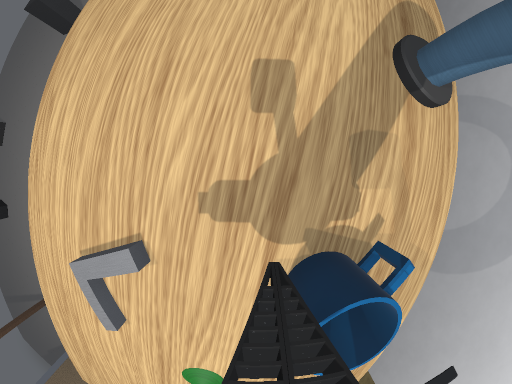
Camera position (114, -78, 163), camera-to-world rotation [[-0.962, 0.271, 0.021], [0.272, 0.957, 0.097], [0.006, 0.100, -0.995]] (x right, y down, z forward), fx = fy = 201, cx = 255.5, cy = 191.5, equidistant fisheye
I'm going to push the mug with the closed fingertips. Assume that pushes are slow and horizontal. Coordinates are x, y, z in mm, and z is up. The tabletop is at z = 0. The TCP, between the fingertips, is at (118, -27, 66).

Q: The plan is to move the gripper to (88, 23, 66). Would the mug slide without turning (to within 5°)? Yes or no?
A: Yes

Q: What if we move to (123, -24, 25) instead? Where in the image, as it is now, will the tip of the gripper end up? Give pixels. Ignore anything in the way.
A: (263, 247)

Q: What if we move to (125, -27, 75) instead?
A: (260, 279)

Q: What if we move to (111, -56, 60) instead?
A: (271, 210)

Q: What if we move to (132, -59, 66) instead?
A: (229, 220)
